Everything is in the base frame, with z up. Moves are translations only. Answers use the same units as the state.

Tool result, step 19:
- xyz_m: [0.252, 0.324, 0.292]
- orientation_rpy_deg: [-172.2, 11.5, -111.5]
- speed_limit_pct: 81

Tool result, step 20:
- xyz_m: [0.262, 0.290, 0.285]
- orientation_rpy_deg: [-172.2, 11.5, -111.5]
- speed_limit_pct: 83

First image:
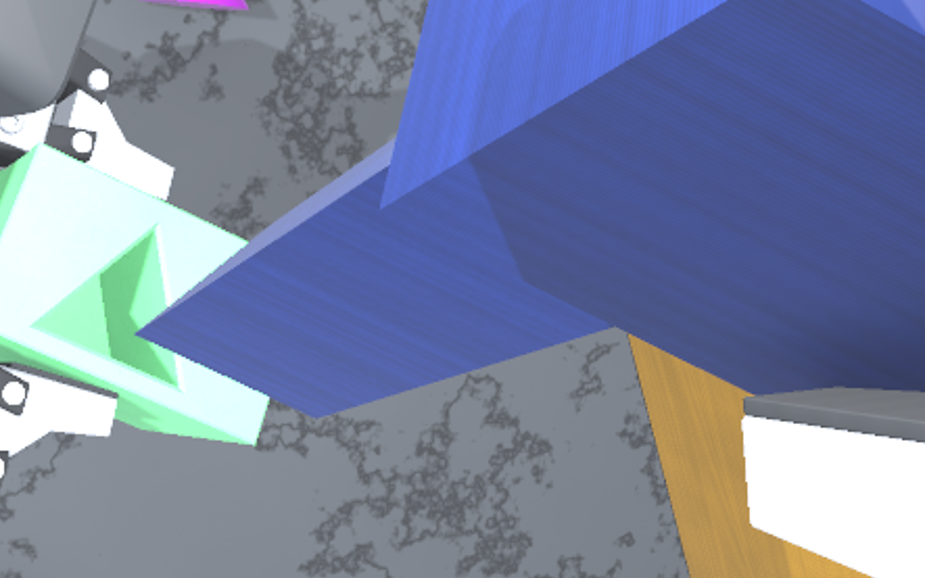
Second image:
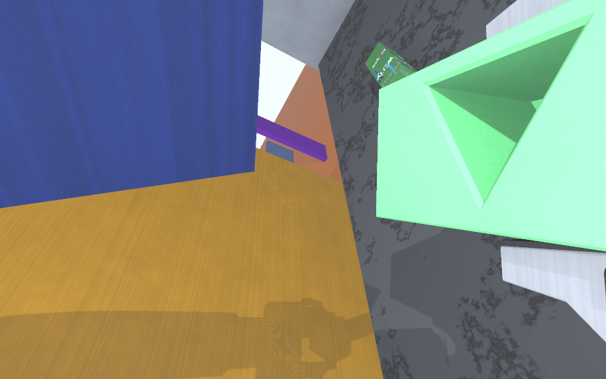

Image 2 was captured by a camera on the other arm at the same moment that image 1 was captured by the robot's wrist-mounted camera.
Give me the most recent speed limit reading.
83%
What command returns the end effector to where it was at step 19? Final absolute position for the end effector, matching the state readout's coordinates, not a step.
[0.252, 0.324, 0.292]
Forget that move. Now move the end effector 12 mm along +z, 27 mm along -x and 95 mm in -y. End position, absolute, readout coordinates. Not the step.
[0.235, 0.195, 0.297]
